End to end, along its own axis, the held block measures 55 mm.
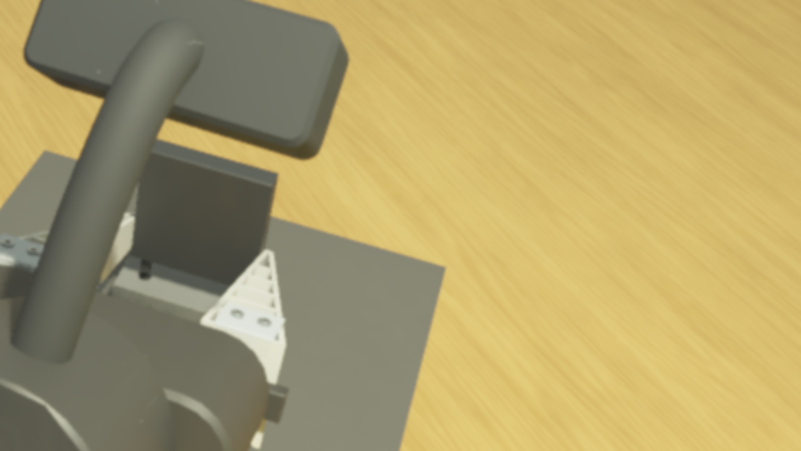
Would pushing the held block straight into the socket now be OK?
Yes. It's lined up and straight, so slide it straight in.

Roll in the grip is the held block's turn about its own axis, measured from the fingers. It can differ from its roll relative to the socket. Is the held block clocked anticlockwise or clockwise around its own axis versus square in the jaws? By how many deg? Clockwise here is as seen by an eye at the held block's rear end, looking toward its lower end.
0 degrees

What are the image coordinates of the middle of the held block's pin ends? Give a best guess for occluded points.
x=192, y=283

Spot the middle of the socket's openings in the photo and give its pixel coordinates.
x=191, y=289

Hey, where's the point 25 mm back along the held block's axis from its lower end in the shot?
x=200, y=229

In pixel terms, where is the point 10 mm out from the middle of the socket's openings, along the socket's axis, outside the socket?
x=194, y=268

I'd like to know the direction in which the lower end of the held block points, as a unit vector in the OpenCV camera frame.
[-0.14, 0.82, 0.56]

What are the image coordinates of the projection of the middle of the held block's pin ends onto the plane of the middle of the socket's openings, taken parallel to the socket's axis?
x=191, y=289

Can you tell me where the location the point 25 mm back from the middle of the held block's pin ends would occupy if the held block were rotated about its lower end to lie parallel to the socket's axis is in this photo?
x=200, y=229
